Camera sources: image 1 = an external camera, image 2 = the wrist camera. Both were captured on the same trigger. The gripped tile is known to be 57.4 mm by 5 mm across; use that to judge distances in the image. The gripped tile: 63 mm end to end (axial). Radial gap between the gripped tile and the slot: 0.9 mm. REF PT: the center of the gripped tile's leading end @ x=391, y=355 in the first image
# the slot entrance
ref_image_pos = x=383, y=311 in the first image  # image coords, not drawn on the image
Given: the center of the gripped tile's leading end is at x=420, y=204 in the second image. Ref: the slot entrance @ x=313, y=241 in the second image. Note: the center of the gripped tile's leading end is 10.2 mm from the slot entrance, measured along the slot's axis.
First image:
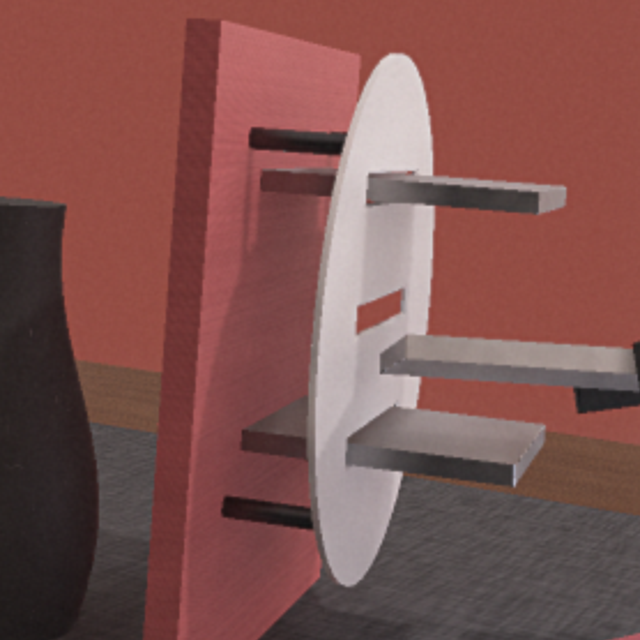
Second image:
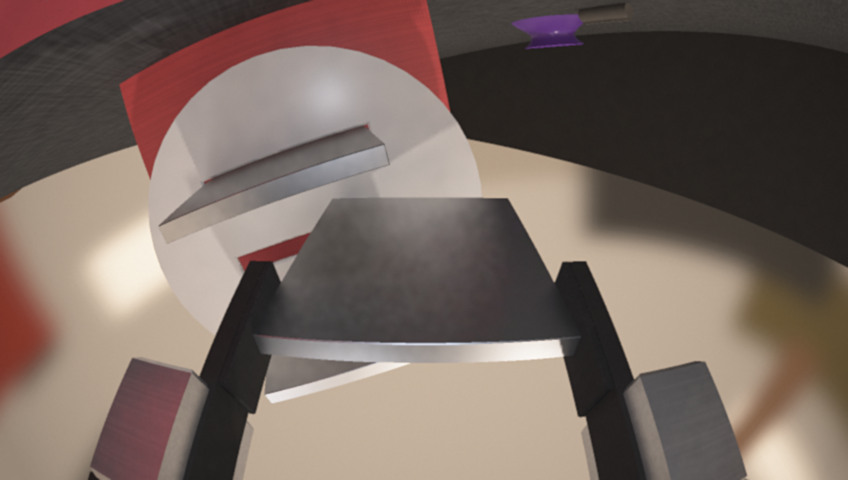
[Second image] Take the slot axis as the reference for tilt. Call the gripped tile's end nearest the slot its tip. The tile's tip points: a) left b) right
b

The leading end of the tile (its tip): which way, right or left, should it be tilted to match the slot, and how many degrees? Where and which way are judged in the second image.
Left, 16°

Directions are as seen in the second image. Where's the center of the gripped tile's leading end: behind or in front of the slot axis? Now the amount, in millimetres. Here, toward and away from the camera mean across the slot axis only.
5.9 mm in front

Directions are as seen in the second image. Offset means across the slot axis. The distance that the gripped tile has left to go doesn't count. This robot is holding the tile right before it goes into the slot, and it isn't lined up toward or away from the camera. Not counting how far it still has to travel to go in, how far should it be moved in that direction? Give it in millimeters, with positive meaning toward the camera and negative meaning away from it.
-5.9 mm

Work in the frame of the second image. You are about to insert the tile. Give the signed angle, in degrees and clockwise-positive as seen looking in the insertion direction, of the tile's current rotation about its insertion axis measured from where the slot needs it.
+12°

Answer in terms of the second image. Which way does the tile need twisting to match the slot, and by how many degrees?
Counterclockwise, 12°

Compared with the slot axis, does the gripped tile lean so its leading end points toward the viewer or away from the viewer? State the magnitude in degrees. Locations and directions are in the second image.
1° toward
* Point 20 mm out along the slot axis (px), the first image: x=466, y=319
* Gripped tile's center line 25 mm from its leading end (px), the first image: x=506, y=363
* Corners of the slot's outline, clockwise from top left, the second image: x=236, y=258, x=390, y=207, x=394, y=224, x=244, y=273
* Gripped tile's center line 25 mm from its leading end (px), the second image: x=418, y=242
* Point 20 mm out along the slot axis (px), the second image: x=311, y=268
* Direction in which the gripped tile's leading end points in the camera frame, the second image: [0.00, -0.48, 0.88]
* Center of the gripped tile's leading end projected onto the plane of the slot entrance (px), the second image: x=412, y=195
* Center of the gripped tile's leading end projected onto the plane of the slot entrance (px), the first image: x=346, y=350
